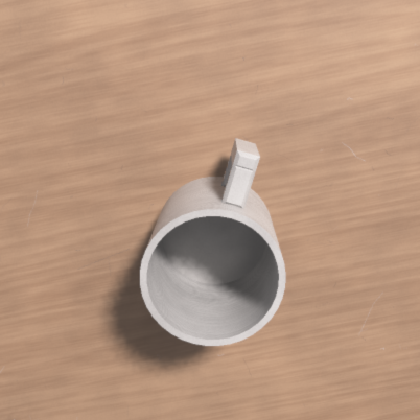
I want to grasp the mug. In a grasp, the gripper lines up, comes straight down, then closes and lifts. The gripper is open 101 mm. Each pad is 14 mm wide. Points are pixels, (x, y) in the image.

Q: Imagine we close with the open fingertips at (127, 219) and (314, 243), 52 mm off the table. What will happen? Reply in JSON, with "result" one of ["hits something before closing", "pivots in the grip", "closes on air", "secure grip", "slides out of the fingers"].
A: {"result": "secure grip"}
